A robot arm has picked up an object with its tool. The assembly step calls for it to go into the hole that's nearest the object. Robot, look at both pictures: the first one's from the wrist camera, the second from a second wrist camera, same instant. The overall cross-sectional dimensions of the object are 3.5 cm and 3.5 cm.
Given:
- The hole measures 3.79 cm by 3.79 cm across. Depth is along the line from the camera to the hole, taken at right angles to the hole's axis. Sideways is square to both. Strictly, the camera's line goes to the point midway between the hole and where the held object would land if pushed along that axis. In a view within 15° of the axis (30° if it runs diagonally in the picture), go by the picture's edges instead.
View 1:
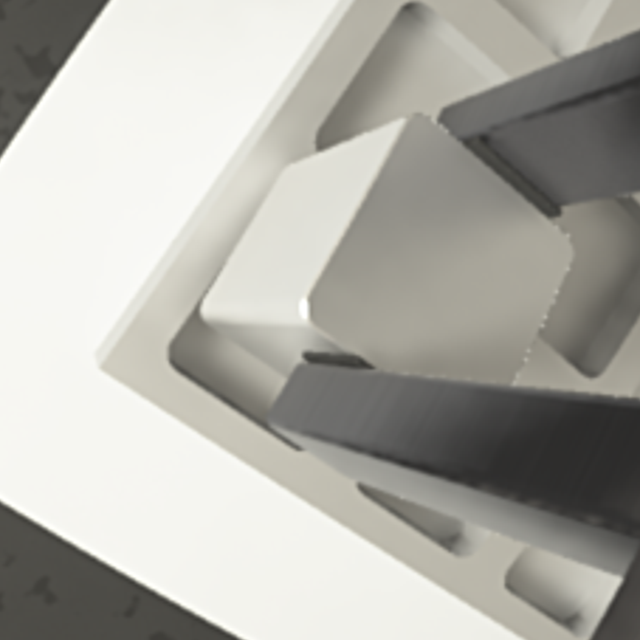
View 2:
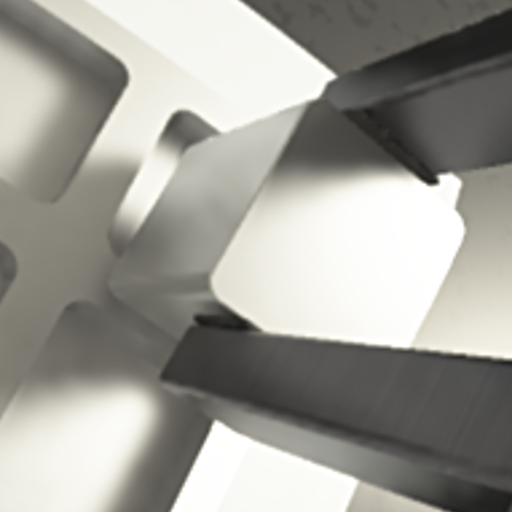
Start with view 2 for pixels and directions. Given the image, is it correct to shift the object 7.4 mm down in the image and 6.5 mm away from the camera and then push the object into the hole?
No. That move goes the wrong way. Tilt the object's rear end 8 deg up in the image and 10 deg away from the camera, pivoting on its leading end. Shift the object 7.4 mm up in the image and 6.5 mm away from the camera. Then slide it straight in.
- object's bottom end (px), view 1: x=317, y=287
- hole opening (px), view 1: x=293, y=331
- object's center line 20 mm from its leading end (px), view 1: x=365, y=284
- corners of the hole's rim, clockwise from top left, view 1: x=273, y=194, x=419, y=305, x=308, y=459, x=157, y=359
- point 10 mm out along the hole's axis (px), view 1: x=308, y=343
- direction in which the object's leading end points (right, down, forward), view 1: [-0.17, 0.01, 0.99]
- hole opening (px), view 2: x=215, y=221
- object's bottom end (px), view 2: x=218, y=261
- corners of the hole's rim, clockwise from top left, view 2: x=178, y=100, x=314, y=202, x=250, y=348, x=99, y=244
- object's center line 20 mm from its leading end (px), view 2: x=265, y=258
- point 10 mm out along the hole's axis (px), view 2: x=239, y=207
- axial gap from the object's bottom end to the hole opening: 4.5 mm
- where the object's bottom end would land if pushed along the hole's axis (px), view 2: x=208, y=266
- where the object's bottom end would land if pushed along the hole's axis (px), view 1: x=310, y=283
